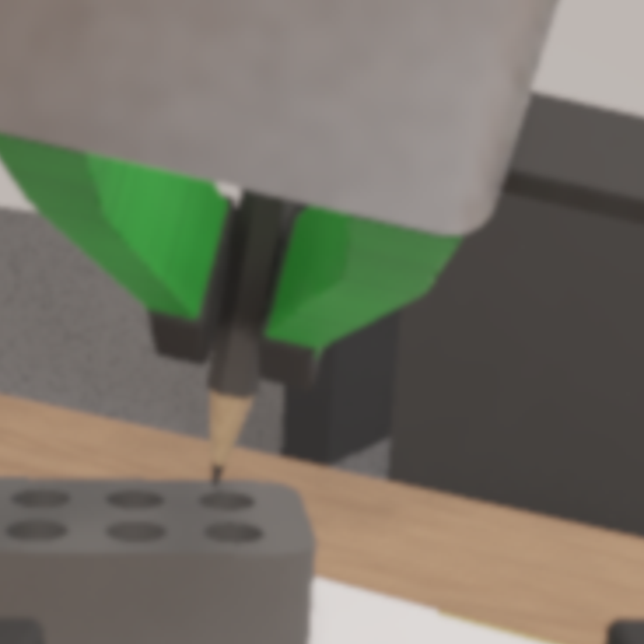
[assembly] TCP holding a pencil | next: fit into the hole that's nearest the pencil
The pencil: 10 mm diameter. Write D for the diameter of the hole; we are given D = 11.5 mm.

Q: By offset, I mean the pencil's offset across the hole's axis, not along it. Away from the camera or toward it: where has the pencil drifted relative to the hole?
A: Toward it

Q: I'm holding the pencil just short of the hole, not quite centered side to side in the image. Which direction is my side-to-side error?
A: Leftward.

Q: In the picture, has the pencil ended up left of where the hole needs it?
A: Yes

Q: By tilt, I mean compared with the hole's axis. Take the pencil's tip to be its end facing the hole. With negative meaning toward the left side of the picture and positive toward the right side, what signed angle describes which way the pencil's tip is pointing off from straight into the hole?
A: -8°

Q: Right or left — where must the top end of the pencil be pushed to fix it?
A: It must be pushed to the left.

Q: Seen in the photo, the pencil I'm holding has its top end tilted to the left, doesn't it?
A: No
